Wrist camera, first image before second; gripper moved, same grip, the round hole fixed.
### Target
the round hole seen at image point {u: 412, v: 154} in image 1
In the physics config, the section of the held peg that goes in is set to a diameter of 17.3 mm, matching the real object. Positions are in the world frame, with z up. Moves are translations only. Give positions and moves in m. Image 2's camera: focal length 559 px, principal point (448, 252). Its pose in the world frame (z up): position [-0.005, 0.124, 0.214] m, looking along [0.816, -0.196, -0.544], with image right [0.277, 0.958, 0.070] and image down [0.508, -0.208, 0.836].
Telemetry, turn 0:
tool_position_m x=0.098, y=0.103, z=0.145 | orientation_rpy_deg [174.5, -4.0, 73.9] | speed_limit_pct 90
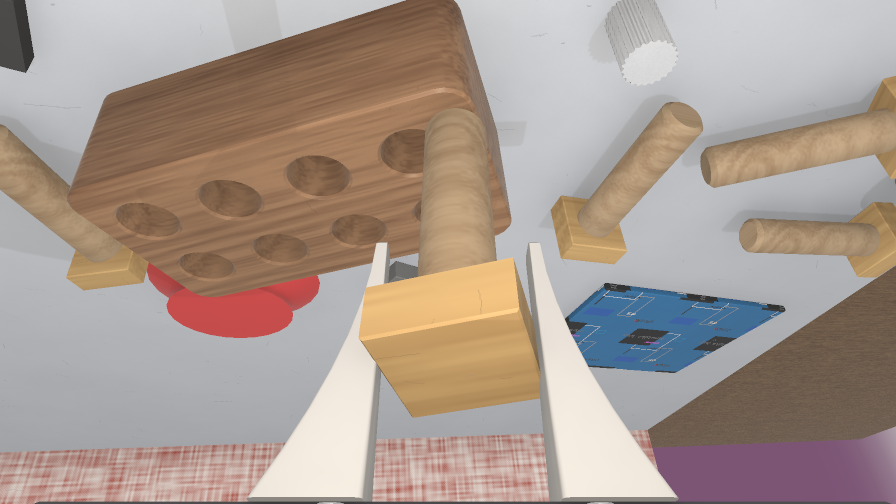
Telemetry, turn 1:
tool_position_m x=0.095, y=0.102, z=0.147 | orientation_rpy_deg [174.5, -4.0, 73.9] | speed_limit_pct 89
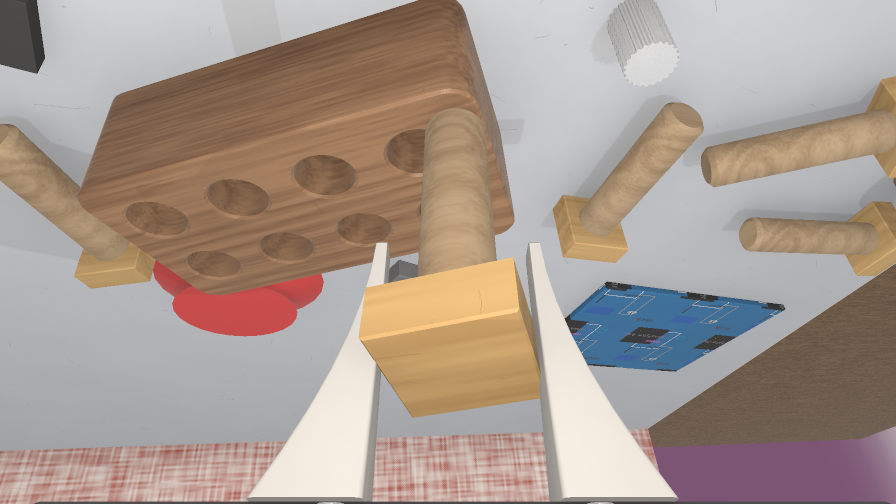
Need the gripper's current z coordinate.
0.147
